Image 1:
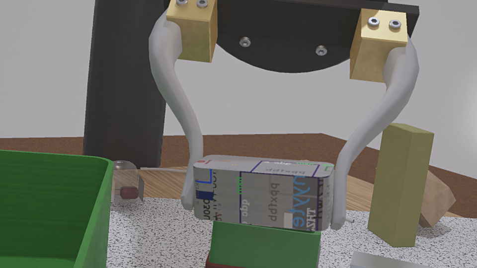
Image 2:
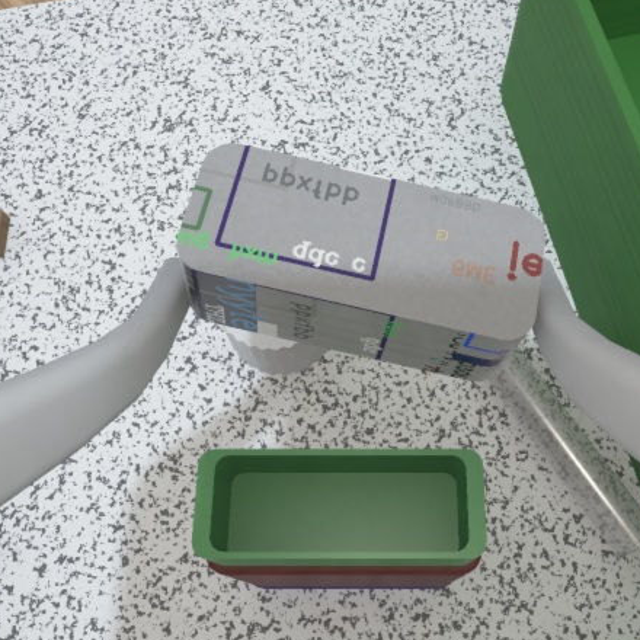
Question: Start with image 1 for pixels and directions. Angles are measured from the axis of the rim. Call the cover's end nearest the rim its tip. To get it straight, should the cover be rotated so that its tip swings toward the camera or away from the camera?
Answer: Toward the camera

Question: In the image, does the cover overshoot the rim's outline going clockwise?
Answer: Yes.

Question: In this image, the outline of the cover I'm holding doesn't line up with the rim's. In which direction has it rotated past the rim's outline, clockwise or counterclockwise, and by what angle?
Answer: Clockwise, 11.3°.

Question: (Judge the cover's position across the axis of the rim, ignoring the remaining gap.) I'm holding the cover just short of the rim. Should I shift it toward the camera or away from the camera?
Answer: I should shift it away from the camera.

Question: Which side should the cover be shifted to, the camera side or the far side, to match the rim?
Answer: The far side, 26.1 mm.

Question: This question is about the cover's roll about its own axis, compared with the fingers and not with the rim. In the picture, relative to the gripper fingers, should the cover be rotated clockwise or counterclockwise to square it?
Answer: It should be rotated counterclockwise.

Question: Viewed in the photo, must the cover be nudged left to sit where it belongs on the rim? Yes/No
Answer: No

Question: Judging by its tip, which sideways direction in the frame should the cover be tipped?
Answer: Left
